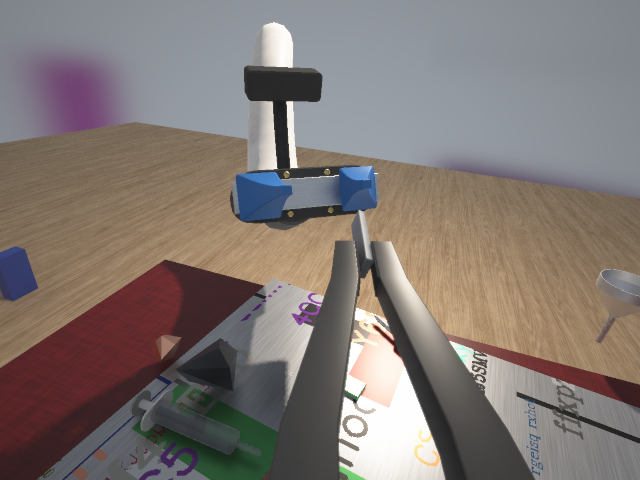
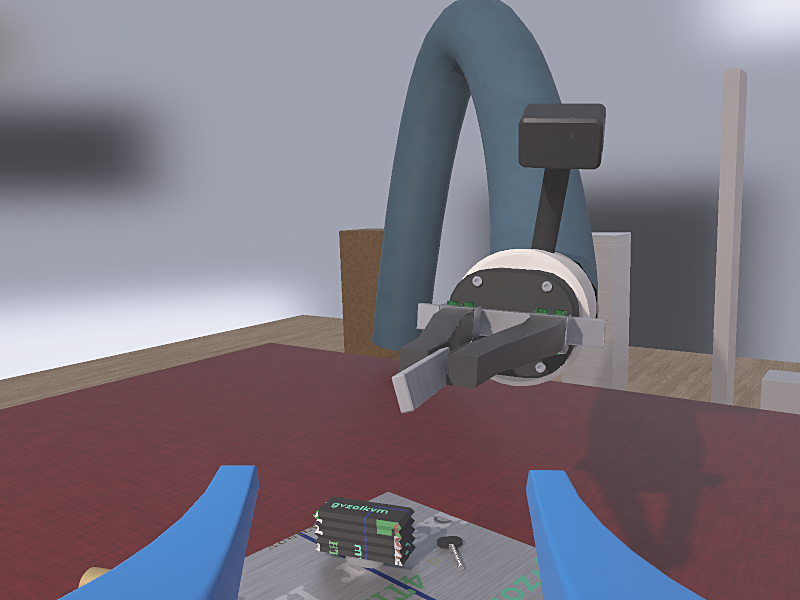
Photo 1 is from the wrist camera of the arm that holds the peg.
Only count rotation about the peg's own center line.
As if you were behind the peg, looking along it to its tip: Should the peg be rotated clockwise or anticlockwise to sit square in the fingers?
anticlockwise
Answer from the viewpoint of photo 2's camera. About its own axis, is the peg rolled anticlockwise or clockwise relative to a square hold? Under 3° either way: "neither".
anticlockwise
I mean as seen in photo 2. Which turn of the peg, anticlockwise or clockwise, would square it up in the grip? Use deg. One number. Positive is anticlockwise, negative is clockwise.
-19
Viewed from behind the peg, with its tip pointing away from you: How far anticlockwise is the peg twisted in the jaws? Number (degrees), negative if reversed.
-19
